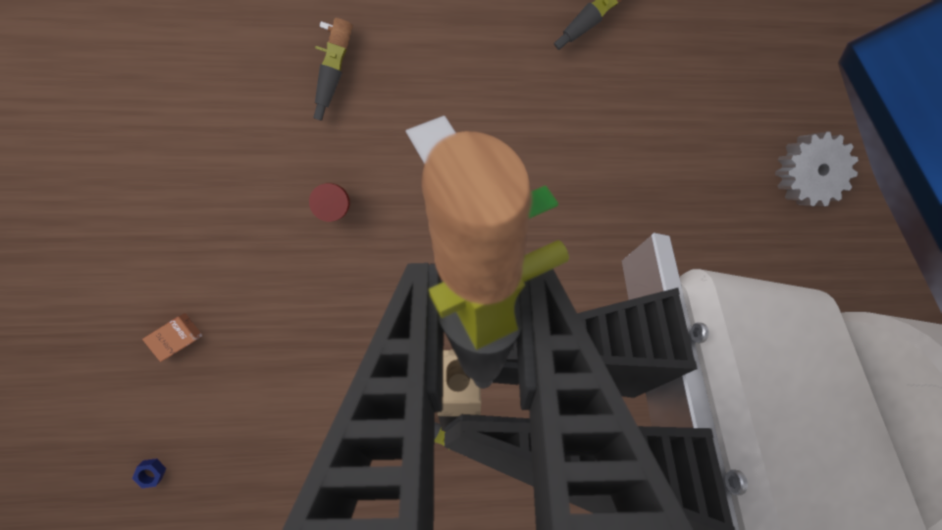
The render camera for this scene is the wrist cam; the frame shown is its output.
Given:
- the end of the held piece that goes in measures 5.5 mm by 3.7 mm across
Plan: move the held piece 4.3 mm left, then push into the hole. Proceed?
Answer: No. Turn the held piece 25.5° clockwise, as seen from its rear end. Then make that move, and guide it straight in.
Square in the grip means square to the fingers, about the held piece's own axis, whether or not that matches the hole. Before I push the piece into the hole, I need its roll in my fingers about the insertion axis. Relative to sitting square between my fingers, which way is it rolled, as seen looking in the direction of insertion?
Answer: Counterclockwise
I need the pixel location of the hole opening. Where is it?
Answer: [457, 375]
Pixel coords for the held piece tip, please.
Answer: [480, 374]
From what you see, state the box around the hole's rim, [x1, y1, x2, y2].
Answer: [446, 359, 469, 391]
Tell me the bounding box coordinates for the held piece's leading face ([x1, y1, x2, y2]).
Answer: [468, 361, 493, 388]
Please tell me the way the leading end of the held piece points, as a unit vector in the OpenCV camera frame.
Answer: [0.02, 0.47, 0.88]
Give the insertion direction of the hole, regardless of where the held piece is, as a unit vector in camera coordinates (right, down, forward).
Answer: [0.00, 0.49, 0.87]
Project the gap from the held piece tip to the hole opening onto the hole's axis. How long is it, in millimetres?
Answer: 0.4 mm
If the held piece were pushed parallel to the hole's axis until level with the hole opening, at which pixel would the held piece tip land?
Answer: [480, 375]
